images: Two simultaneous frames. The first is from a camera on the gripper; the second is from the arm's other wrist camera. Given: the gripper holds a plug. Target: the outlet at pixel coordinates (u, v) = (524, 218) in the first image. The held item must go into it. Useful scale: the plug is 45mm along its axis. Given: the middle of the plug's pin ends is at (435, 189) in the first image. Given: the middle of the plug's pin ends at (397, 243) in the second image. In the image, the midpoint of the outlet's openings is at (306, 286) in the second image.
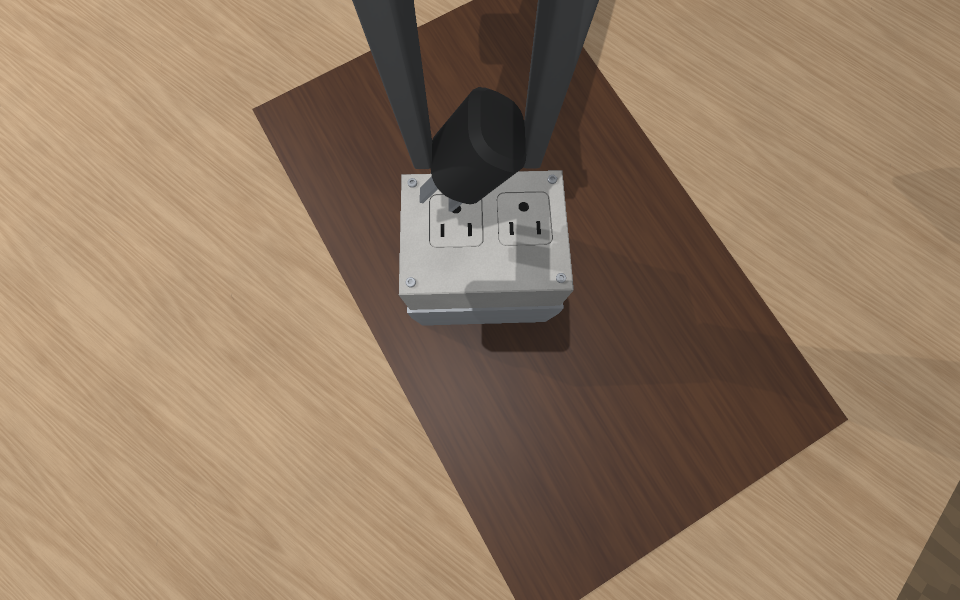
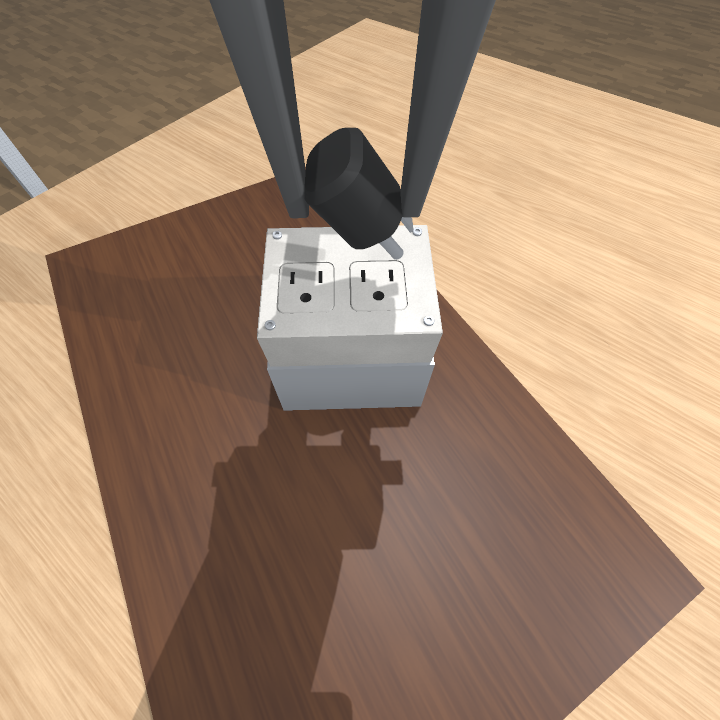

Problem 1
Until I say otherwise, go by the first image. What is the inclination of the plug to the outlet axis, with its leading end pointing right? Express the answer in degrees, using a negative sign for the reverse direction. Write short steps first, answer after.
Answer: Leading end at (435, 189)
30 mm back along its center line: (477, 149)
If it were straight, that would be at (425, 140)
The difference has a component of 50.4 px right
At about 3.01 px/mm, that's 50.4 / 3.01 = 16.7 mm
Its rear end leans asin(16.7 / 30) = 34° that way, so its leading end points left
Final answer: -34

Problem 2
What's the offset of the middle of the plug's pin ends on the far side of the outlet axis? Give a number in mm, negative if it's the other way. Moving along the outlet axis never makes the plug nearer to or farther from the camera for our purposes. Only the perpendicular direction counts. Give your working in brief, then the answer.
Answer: The first image: leading end at (435, 189), outlet at (524, 218)
The second image: leading end at (397, 243), outlet at (306, 286)
Let g be the gap along the axis, d the offset away from the first image's camera, and s the offset to the right in the first image
s ≈ -38.7 mm
In the first image it looks 3.1 mm out along the axis: 0.46 g + 0.86 d + 0.2 s = 3.1
In the second image it looks 10.3 mm out along the axis: 0.6 g - 0.78 d + 0.19 s = 10.3
Solving: g = 27.0 mm, d = -1.8 mm
Final answer: -1.8

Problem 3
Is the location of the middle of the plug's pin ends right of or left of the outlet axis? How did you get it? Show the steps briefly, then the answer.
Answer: Leading end at (435, 189), outlet at (524, 218)
Gap along the axis ≈ 27.1 mm
Pushed straight in, it lands at (442, 219)
Its miss has a component of 82.2 px left
Scale that way ≈ 2.12 px/mm
Offset = 82.2 / 2.12 = 38.8 mm
Final answer: Left

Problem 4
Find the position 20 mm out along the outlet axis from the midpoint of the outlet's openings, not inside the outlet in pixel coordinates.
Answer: (529, 196)

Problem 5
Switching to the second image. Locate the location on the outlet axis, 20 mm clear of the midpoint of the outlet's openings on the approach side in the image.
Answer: (300, 257)

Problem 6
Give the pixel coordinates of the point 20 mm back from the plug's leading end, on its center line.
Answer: (370, 210)

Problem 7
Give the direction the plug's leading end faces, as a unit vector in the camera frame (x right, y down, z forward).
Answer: [0.56, 0.36, 0.75]

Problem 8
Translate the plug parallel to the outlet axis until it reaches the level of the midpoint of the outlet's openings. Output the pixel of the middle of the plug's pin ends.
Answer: (392, 284)
